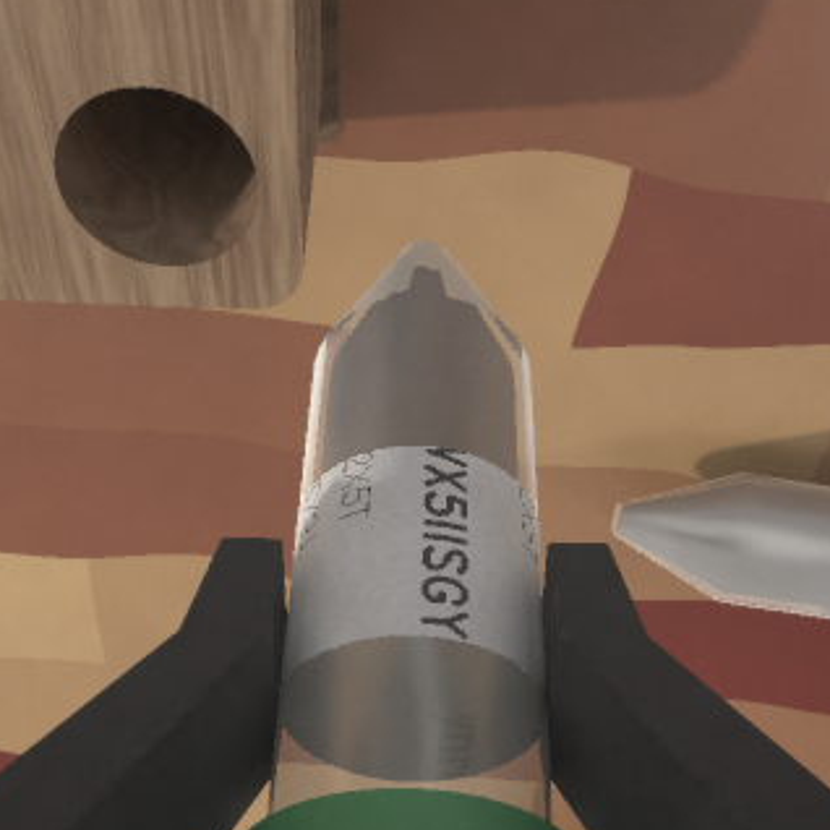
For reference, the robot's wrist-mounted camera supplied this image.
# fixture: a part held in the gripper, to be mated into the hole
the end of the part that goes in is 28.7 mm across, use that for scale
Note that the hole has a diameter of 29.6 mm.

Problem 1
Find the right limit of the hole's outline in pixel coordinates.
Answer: (258, 198)
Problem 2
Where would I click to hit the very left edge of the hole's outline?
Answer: (54, 165)
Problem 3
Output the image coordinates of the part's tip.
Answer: (425, 260)
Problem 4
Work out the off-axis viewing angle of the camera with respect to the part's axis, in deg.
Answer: 37
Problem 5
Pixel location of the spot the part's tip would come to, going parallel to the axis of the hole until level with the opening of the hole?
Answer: (425, 219)
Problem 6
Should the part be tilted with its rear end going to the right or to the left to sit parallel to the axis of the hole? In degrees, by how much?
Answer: 1° right
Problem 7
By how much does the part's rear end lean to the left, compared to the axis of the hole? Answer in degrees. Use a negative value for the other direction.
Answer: 1
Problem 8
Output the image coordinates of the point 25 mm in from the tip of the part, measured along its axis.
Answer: (422, 377)
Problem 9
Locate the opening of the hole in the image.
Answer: (157, 182)
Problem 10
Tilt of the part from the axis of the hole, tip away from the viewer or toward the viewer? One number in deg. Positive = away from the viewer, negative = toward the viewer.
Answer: -1
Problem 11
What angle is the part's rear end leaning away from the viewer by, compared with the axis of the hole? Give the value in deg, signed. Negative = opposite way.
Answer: 1
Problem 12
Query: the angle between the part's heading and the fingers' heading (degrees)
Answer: 17
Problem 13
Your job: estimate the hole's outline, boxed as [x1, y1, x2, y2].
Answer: [54, 87, 258, 266]
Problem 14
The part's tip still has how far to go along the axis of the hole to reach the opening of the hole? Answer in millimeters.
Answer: 9.9 mm
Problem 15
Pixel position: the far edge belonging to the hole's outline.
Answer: (155, 265)
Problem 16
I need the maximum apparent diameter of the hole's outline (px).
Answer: 211
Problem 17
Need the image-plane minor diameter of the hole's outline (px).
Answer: 170
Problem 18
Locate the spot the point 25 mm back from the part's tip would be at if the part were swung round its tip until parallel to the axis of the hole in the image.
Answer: (424, 376)
